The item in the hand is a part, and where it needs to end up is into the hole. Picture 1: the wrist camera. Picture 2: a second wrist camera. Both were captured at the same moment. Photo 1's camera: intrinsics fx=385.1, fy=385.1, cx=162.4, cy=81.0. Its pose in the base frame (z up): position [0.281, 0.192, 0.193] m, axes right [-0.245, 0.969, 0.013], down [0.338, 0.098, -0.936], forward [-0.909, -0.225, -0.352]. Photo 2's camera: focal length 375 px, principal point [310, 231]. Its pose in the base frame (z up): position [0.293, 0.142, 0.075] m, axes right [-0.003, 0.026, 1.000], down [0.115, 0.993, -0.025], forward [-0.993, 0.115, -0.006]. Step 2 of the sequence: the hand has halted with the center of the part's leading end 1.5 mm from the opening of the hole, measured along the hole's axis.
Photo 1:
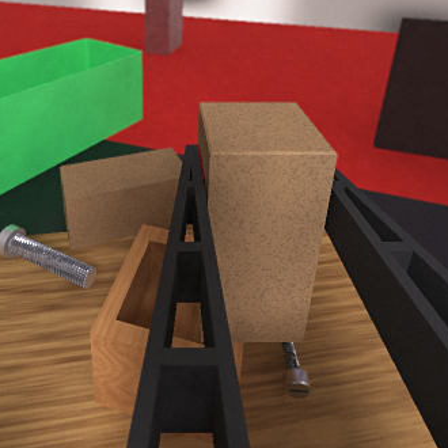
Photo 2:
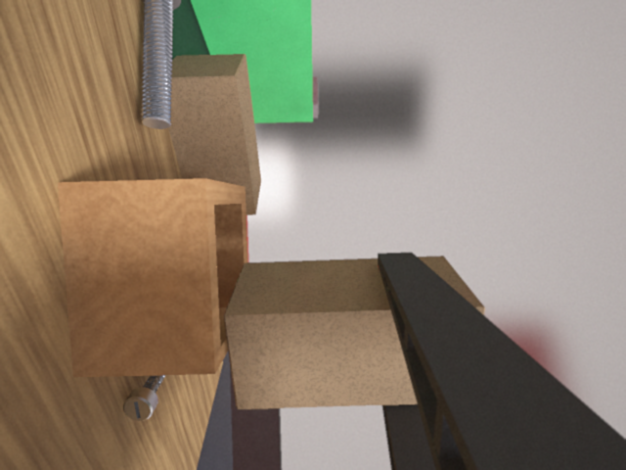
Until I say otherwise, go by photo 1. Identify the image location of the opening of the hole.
[182, 287]
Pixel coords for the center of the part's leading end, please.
[241, 298]
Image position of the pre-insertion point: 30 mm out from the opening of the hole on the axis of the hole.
[185, 235]
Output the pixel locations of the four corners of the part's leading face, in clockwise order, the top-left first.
[194, 263], [273, 263], [300, 341], [202, 341]
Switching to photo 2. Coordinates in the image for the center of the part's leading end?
[239, 330]
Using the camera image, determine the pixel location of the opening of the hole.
[232, 264]
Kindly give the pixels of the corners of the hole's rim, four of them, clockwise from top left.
[214, 204], [241, 203], [245, 306], [220, 347]
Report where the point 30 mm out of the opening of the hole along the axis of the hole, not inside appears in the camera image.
[310, 262]
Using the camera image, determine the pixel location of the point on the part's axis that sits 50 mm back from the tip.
[367, 326]
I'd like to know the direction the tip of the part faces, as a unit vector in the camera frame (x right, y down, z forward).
[-1.00, 0.04, 0.01]
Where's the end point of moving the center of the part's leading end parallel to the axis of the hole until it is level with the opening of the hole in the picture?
[235, 330]
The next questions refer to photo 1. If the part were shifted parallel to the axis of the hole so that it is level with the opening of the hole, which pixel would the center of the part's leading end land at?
[241, 301]
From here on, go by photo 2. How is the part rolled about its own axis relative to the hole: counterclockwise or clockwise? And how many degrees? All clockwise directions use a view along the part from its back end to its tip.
Counterclockwise, 16°
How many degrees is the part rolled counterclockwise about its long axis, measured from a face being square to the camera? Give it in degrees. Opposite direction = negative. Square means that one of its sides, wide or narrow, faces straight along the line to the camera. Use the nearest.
35
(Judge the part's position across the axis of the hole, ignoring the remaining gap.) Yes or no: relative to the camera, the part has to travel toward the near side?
Yes
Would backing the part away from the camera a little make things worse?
Yes
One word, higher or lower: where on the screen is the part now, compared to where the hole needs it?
lower
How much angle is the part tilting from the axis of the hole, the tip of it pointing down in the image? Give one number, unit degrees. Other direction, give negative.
1
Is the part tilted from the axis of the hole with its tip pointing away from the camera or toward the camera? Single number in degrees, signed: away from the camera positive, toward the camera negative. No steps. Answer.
1
